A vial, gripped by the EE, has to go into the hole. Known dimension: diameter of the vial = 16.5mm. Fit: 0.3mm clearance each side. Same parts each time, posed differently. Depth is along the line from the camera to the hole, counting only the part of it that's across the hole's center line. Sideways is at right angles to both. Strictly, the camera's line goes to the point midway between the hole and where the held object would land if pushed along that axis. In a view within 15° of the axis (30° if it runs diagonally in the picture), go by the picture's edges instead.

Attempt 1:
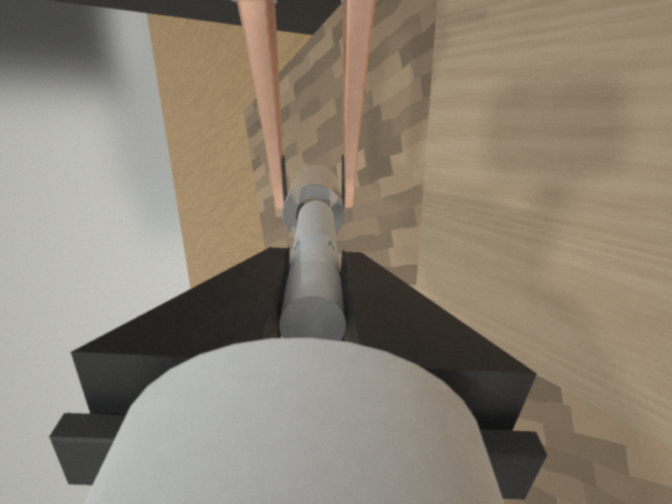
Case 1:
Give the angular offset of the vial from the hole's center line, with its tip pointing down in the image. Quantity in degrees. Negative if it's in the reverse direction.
0
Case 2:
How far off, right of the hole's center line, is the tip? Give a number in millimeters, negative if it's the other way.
2
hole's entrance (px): x=313, y=215

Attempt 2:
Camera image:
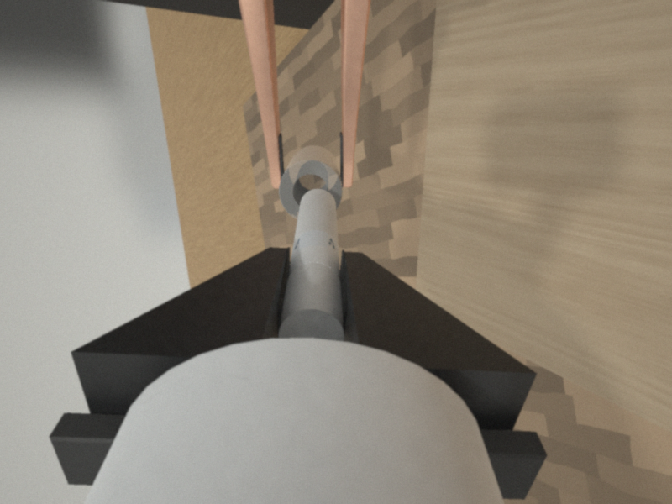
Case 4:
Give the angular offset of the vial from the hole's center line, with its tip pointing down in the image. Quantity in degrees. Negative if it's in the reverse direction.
-5
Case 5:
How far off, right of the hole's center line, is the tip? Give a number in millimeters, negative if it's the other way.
4
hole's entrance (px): x=310, y=192

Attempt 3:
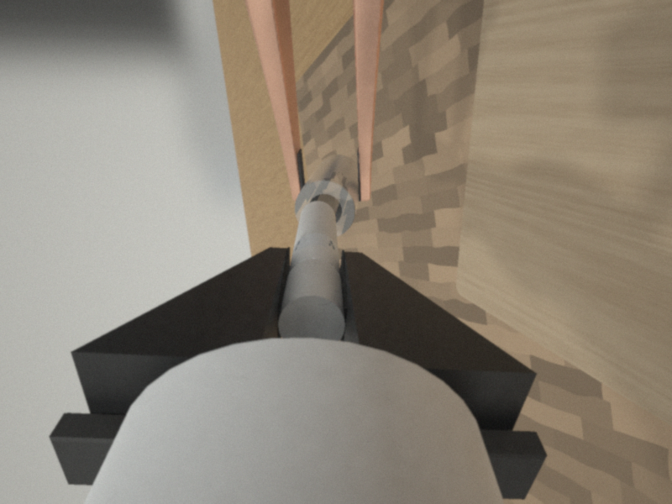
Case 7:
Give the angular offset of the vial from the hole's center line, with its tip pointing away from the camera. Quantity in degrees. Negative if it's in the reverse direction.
7
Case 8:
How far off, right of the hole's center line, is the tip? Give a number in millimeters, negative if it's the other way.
-2
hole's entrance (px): x=324, y=210

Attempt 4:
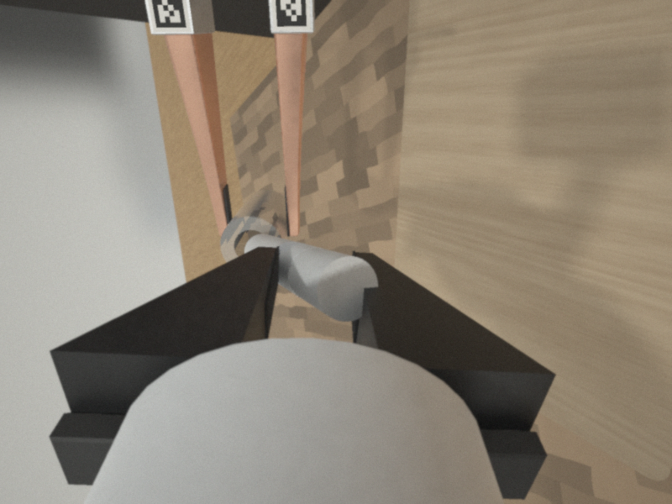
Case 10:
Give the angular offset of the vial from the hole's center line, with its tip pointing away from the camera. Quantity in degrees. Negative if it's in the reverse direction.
21
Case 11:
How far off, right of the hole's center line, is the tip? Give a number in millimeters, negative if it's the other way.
5
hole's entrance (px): x=251, y=246
